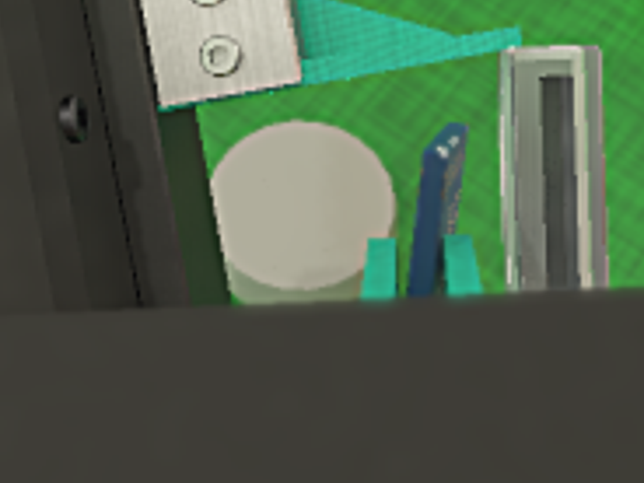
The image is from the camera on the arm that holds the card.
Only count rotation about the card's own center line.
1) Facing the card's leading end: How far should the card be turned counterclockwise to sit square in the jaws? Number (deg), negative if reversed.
-9
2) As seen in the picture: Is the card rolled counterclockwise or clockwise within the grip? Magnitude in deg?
9° clockwise
